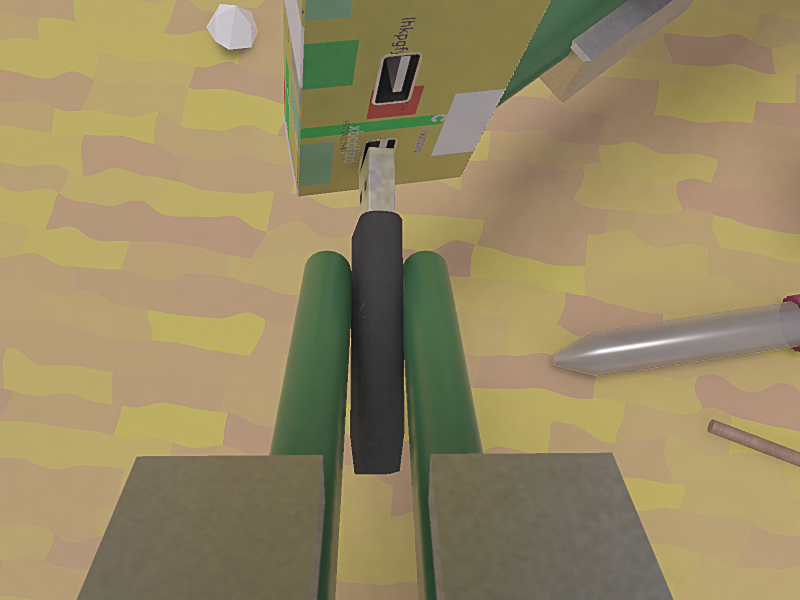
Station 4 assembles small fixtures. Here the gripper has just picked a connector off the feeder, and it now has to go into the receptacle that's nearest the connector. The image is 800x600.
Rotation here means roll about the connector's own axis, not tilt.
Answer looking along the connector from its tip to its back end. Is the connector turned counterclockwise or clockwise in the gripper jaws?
counterclockwise
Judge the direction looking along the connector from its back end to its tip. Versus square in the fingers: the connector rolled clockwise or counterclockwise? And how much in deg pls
clockwise, 9.4°
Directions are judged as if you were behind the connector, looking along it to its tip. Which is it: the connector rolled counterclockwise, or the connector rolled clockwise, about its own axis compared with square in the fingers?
clockwise
